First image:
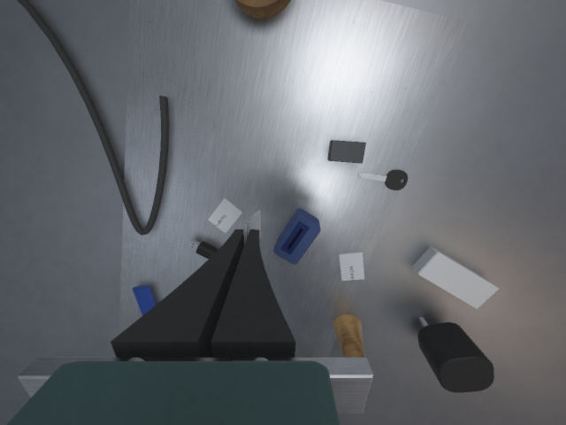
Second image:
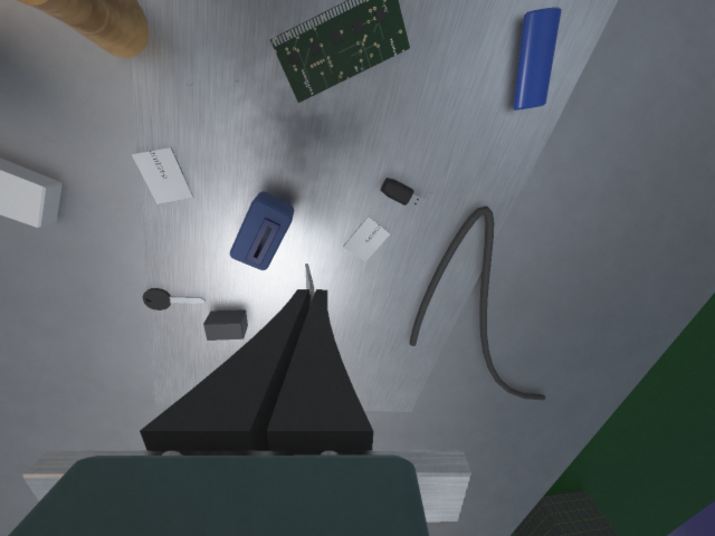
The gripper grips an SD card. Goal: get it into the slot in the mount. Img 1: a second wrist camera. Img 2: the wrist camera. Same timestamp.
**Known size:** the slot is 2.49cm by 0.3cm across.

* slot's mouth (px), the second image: (262, 242)
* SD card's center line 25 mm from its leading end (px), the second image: (311, 300)
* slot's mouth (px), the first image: (294, 239)
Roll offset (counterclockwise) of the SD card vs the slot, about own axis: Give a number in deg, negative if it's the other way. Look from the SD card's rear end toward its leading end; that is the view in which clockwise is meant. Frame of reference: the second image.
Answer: 29
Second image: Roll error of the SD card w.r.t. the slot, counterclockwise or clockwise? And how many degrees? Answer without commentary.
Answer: counterclockwise, 29°
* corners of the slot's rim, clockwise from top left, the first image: (300, 227), (303, 229), (289, 250), (286, 248)
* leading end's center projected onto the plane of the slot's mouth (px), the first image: (264, 217)
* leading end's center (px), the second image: (307, 279)
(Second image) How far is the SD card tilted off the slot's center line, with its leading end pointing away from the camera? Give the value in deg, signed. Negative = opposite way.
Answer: 2
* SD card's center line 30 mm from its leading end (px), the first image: (246, 238)
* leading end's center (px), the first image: (259, 224)
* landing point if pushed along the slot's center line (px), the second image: (307, 267)
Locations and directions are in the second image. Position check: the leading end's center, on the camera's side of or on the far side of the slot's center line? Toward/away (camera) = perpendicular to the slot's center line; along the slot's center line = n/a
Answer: far side
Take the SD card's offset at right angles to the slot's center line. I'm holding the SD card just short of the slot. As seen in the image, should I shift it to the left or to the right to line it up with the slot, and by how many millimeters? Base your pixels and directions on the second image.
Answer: To the left, 33.2 mm
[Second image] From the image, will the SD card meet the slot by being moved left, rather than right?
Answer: Yes
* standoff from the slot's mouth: 19.0 mm
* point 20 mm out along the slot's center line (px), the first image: (293, 248)
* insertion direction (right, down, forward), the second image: [-0.15, -0.45, 0.88]
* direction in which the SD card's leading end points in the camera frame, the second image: [-0.26, -0.43, 0.86]
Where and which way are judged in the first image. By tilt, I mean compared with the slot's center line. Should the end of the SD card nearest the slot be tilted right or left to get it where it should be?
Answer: left
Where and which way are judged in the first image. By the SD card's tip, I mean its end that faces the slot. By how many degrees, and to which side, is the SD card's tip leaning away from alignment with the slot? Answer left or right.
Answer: 6 degrees, right
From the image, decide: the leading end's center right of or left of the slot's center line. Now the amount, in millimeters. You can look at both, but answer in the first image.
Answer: left, 33.7 mm
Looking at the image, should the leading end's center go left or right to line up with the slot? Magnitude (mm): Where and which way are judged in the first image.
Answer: right, 33.7 mm
